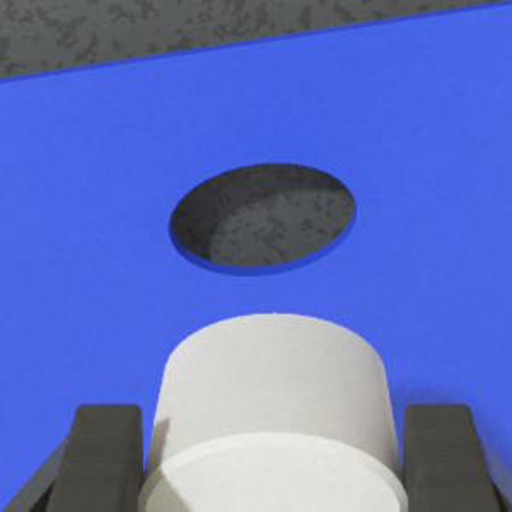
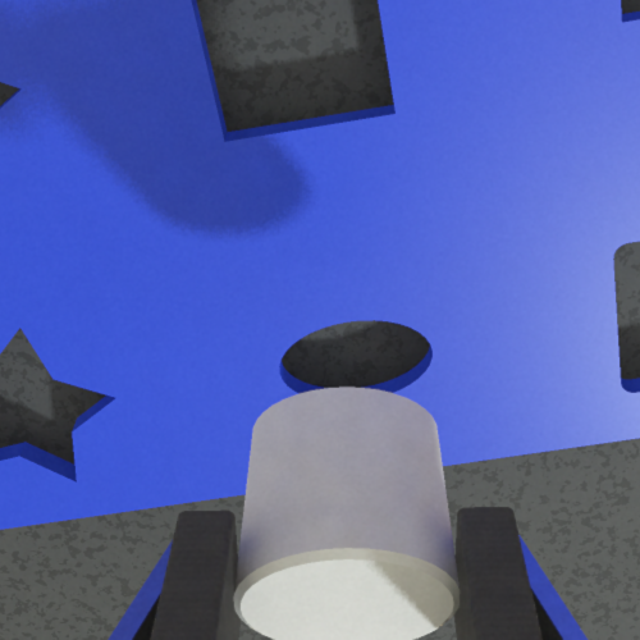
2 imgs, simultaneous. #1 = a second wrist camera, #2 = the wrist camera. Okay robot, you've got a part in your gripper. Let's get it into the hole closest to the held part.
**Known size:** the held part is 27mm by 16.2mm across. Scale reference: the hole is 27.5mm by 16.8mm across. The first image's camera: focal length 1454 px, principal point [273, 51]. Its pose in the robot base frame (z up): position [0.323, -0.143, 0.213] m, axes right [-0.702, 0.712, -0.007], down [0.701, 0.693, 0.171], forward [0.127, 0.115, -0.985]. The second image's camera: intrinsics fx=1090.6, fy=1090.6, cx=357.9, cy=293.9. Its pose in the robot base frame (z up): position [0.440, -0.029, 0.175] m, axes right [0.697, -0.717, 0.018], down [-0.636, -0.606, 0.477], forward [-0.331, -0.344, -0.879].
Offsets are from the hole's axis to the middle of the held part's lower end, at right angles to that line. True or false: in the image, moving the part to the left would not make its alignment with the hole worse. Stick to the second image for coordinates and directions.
False

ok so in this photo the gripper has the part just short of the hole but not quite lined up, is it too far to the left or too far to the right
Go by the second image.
too far to the left

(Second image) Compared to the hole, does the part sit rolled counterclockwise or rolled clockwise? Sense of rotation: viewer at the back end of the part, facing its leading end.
Clockwise

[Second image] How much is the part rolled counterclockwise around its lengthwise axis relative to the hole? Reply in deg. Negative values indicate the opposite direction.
-9.0

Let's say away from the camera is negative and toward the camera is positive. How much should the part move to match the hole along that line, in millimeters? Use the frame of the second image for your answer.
-9.6 mm

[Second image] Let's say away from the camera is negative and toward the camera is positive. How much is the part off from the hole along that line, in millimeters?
+9.6 mm
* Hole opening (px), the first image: [262, 220]
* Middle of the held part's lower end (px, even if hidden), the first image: [274, 374]
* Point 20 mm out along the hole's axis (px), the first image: [260, 263]
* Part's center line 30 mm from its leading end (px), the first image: [273, 488]
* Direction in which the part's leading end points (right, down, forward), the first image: [0.01, -0.17, 0.99]
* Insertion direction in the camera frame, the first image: [0.01, -0.17, 0.99]
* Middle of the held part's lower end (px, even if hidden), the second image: [345, 430]
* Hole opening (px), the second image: [355, 362]
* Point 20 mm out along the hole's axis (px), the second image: [357, 427]
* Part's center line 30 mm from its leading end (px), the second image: [346, 574]
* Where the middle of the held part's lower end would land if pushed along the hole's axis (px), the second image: [343, 315]
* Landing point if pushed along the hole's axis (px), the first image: [276, 283]

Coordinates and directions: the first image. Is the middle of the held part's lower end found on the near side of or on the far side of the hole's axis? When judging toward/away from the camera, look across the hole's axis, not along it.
Far side

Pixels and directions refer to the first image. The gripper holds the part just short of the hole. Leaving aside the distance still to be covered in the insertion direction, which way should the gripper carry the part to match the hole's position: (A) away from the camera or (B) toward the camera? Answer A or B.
B

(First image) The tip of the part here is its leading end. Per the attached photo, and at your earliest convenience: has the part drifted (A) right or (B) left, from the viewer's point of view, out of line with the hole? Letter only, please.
A

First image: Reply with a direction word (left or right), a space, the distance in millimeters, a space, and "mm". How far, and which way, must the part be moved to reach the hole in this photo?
left 2.3 mm
